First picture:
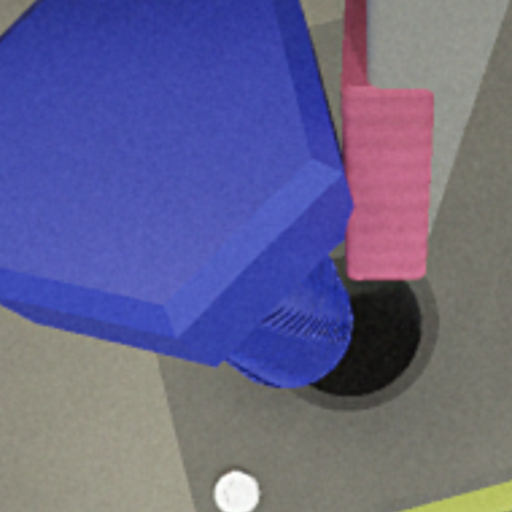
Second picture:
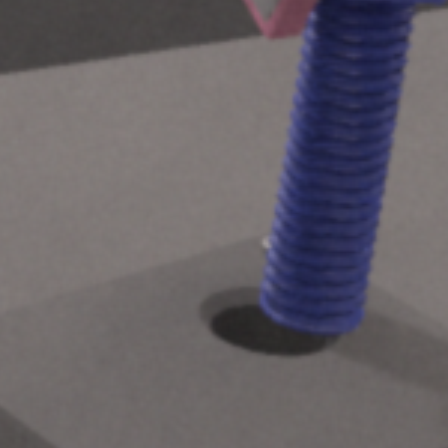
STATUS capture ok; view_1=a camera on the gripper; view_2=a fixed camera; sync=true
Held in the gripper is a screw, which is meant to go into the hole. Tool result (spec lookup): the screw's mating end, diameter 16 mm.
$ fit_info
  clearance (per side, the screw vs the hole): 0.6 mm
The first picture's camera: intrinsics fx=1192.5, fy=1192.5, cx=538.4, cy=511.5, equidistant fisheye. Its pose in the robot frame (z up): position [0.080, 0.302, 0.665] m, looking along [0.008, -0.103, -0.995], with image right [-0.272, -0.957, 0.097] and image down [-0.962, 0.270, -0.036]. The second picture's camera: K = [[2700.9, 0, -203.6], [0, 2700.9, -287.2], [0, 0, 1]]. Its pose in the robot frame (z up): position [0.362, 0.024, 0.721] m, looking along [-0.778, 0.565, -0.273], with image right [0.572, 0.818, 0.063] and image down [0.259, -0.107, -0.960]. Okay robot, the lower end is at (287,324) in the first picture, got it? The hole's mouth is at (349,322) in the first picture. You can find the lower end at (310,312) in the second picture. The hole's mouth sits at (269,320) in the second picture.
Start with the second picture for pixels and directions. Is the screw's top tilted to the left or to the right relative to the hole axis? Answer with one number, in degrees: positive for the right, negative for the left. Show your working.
Lower end at (310,312)
30 mm back along its center line: (341,130)
If it were straight, that would be at (333,130)
The difference has a component of 7.5 px to the right
At about 6.87 px/mm, that's 7.5 / 6.87 = 1.1 mm
Its top leans asin(1.1 / 30) = 2° that way, so its lower end points to the left
=> 2
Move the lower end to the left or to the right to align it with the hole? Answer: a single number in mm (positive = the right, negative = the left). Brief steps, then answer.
Lower end at (310,312), hole at (269,320)
Gap along the axis ≈ 0.5 mm
Pushed straight in, it lands at (309,314)
Its miss has a component of 39.8 px to the right
Scale that way ≈ 6.75 px/mm
Offset = 39.8 / 6.75 = 5.9 mm
=> -5.9
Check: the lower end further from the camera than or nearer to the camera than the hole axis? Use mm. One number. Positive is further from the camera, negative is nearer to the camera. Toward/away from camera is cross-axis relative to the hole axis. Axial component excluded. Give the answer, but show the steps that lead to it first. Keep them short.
Lower end at (310,312), hole at (269,320)
Gap along the axis ≈ 0.5 mm
Pushed straight in, it lands at (309,314)
Its miss has a component of 12.8 px further from the camera
Scale that way ≈ 3.08 px/mm
Offset = 12.8 / 3.08 = 4.2 mm
=> 4.2
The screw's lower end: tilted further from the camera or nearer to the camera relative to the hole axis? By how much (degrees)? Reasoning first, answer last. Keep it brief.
If it were straight, the screw would be seen about 63° from end-on
It's seen about 64° from end-on
Its top leans 64 - 63 = 1° further from the camera, so its lower end points nearer to the camera
=> Nearer, 1°
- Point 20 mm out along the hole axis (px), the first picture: (337,284)
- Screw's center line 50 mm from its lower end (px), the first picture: (190,203)
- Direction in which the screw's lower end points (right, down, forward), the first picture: [-0.05, 0.04, 1.00]
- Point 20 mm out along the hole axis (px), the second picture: (283,200)
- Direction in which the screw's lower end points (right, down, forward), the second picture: [-0.10, 0.96, 0.26]
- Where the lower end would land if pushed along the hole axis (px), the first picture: (288,325)
